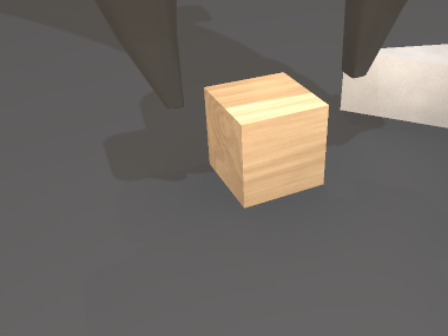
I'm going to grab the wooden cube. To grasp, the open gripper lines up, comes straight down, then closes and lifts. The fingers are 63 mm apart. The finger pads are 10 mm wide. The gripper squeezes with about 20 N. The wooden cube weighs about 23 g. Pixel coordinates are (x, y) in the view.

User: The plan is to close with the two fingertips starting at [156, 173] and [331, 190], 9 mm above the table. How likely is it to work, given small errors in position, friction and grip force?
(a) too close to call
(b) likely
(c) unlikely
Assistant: c
